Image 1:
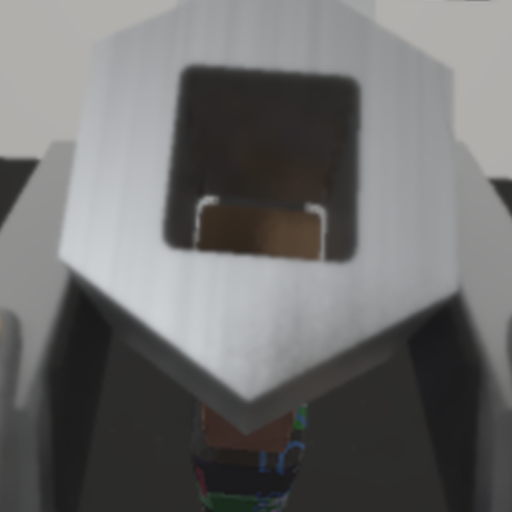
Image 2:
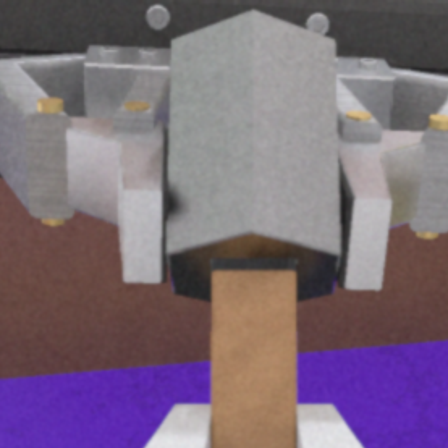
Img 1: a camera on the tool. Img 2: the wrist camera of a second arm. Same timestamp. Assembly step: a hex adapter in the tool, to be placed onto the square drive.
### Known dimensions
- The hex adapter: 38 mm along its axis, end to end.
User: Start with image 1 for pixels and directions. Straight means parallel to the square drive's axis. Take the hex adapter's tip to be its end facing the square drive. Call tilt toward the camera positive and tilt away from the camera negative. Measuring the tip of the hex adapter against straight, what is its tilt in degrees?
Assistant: -5°
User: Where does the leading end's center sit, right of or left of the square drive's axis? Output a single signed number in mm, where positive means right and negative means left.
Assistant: 0.1
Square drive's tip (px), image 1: (257, 269)
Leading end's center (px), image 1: (257, 266)
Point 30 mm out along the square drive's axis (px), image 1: (263, 159)
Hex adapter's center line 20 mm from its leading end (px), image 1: (260, 219)
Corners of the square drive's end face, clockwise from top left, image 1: (200, 203), (322, 212), (317, 341), (187, 330)
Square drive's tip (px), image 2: (253, 284)
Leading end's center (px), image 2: (253, 275)
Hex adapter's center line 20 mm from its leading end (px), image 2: (253, 162)
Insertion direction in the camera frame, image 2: [0.00, 0.98, -0.22]
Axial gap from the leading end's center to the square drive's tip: 1.5 mm
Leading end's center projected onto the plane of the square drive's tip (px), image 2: (253, 284)
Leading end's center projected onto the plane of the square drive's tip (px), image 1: (257, 270)
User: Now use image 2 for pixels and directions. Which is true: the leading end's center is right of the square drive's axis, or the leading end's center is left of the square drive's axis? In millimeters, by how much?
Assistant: 0.1 mm left
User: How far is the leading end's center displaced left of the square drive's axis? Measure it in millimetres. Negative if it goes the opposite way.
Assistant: 0.1
